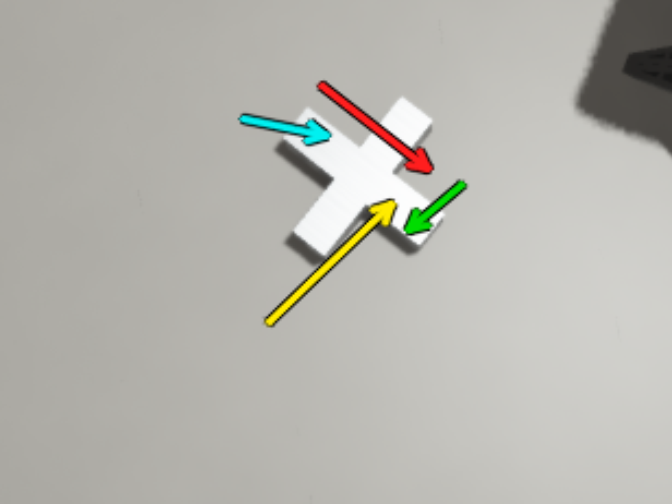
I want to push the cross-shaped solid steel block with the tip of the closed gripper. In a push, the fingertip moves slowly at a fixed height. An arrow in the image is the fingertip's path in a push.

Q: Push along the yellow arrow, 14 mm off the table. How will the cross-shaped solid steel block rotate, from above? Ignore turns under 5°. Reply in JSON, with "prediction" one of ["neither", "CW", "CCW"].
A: {"prediction": "CCW"}
